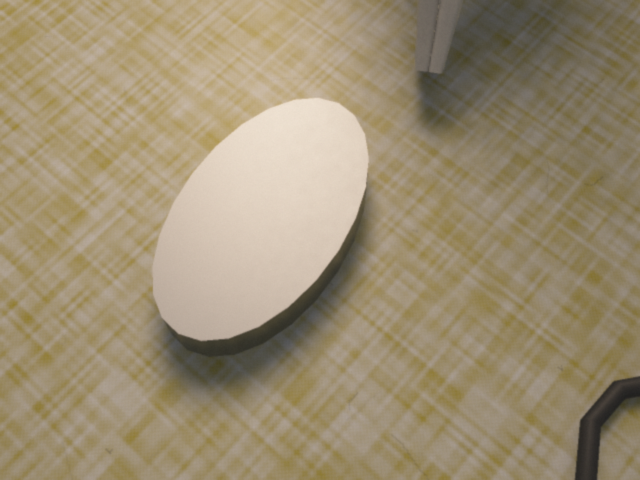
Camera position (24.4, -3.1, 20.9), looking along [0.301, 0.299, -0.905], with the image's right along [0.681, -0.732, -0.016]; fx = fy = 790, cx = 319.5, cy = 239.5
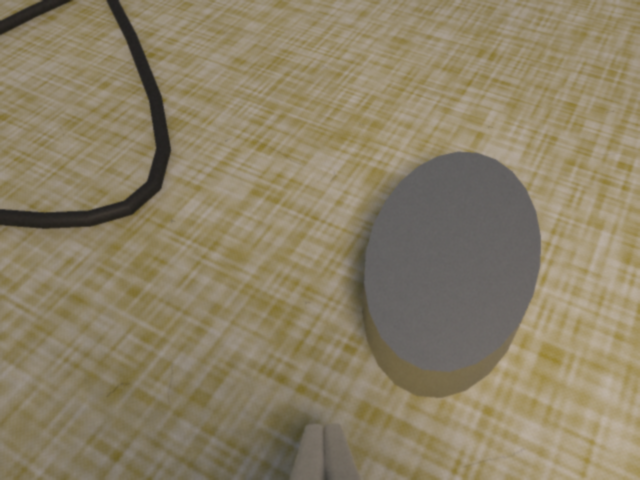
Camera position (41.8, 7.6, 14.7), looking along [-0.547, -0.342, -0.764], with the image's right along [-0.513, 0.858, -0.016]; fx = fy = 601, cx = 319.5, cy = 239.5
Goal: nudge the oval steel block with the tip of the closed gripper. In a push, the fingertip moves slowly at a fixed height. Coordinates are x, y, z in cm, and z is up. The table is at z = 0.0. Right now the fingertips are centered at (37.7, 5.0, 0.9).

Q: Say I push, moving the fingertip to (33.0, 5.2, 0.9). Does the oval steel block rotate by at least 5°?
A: No

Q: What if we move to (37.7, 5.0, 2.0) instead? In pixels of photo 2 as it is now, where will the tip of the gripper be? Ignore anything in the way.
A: (324, 449)

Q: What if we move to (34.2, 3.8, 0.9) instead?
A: (349, 331)
